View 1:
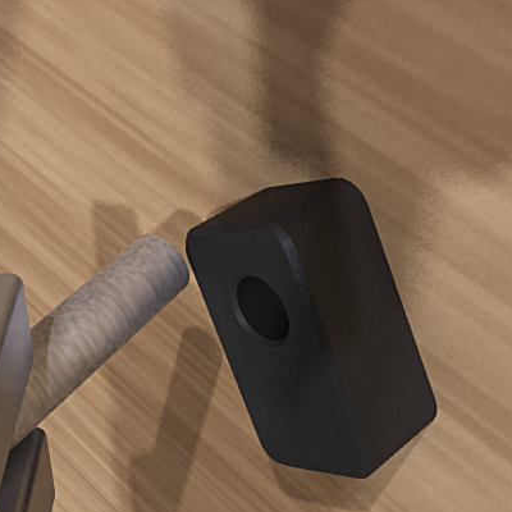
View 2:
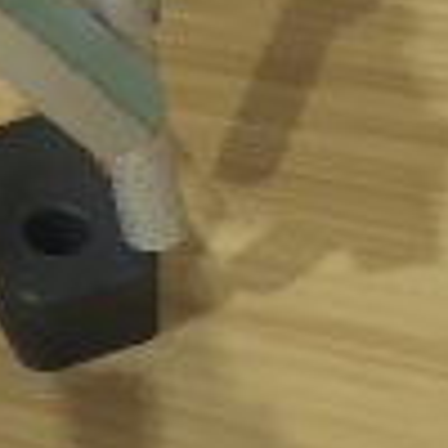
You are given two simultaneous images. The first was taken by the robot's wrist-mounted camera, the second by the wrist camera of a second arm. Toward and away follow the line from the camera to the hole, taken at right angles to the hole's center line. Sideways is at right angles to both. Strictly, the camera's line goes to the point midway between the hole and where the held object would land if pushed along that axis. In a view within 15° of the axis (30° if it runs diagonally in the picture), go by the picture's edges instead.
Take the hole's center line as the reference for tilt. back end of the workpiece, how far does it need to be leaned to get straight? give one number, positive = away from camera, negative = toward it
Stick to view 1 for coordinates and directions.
+2.0°

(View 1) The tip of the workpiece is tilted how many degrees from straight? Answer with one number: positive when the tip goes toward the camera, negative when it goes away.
-2.0°

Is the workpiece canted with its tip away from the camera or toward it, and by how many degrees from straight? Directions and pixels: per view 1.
Tip away from the camera, 2.0°

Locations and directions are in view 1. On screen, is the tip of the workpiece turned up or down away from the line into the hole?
up

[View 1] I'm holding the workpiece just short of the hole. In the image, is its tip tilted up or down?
Up

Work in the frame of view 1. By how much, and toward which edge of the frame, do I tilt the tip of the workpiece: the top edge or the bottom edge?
10.2° toward the bottom edge

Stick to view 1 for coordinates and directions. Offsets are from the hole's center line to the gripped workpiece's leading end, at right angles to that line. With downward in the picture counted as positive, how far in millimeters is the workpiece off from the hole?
-13.0 mm

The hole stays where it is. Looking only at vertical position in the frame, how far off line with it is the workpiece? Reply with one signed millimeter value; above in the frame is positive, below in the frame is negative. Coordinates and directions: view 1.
+13.0 mm

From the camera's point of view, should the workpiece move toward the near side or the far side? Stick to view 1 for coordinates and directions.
Toward the near side.

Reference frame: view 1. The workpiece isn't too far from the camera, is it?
Yes, it is.
